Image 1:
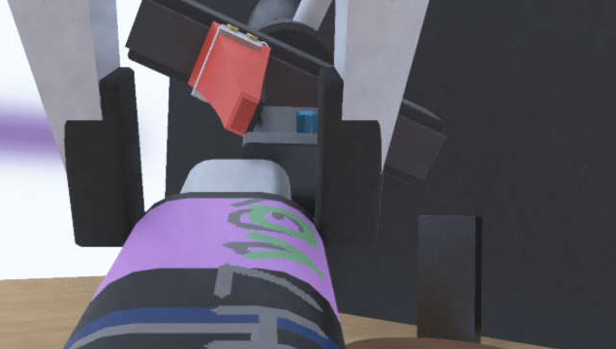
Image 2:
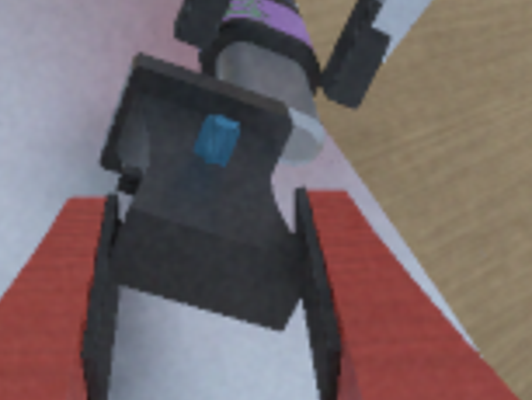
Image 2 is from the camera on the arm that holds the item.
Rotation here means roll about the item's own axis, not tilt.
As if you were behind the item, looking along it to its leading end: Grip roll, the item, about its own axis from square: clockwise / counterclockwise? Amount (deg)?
23 degrees clockwise
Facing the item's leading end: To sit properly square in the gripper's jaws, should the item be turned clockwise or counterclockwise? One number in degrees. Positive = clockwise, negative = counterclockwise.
23
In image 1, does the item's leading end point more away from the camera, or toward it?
toward
